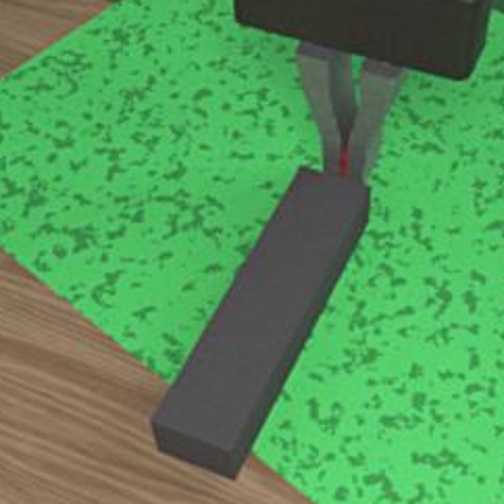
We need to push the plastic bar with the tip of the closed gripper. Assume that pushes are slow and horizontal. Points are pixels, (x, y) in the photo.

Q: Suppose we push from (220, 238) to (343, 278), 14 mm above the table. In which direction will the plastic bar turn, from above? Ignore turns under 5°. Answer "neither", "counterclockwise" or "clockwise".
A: clockwise
